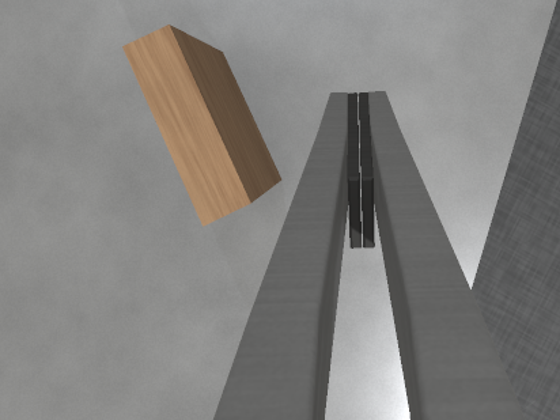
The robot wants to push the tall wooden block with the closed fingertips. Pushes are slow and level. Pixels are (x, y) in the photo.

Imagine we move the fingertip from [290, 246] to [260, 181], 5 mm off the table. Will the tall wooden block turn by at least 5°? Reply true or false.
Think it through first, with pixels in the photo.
In the photo, it goes mostly up.
The center of mass is at [214, 123]. Projected to the push's height, it's at [233, 123].
The push's line passes through the center of mass.
Pushing up, through the center of mass, slides it with almost no turn.
Answer: false
